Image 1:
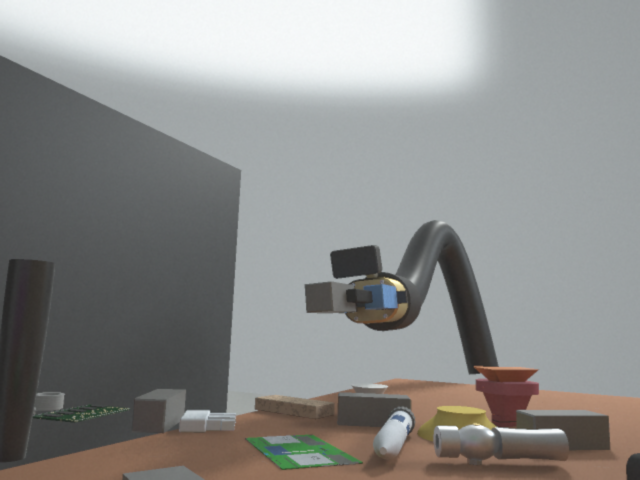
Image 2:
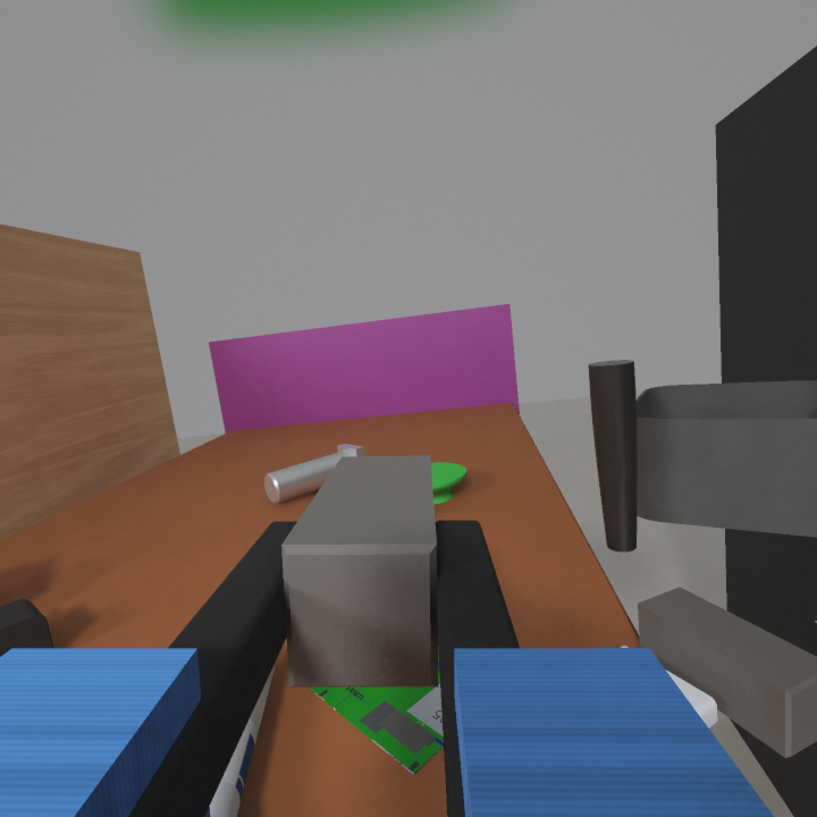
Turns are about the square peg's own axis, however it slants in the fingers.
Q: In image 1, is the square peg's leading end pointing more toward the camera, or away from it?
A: toward
